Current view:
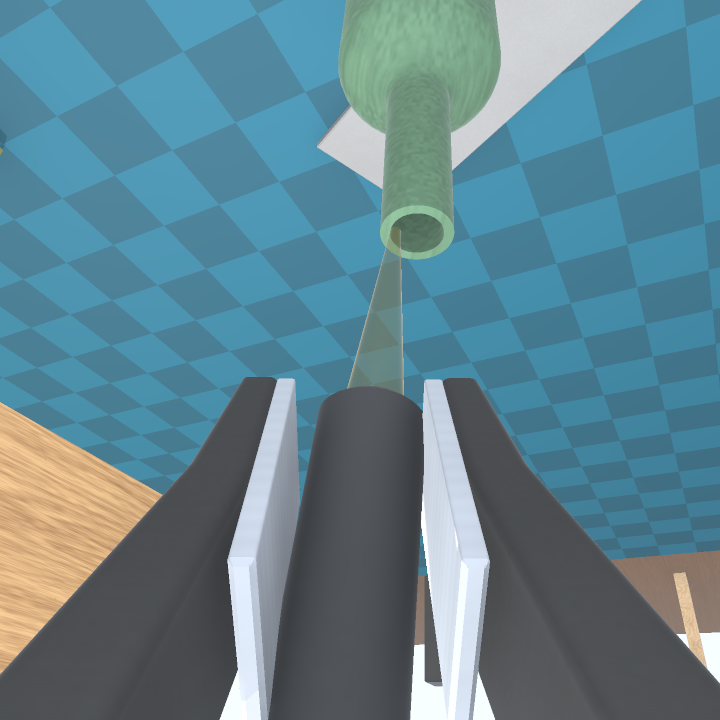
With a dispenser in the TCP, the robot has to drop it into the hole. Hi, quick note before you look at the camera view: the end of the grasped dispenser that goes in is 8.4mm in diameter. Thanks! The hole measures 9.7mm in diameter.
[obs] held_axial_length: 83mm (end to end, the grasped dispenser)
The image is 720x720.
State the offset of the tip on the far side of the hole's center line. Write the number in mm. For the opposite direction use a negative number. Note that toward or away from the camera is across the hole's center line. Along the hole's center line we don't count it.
-5.0

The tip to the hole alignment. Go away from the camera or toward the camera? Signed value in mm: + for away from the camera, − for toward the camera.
5.0

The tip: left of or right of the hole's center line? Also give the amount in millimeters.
left, 3.8 mm

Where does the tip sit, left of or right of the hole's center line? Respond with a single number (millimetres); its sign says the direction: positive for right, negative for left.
-3.8

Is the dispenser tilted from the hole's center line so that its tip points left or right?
right

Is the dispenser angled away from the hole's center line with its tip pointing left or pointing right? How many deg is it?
right, 3°

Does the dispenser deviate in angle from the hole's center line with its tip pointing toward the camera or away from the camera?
away

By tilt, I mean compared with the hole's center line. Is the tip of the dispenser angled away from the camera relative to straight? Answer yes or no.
yes
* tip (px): (395, 230)
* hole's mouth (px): (416, 233)
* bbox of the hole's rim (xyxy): [390, 213, 443, 252]
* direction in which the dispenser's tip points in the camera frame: [0.11, -0.75, 0.65]

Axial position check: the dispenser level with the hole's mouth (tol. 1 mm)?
no
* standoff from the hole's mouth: 4.5 mm
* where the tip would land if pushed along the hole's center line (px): (396, 212)
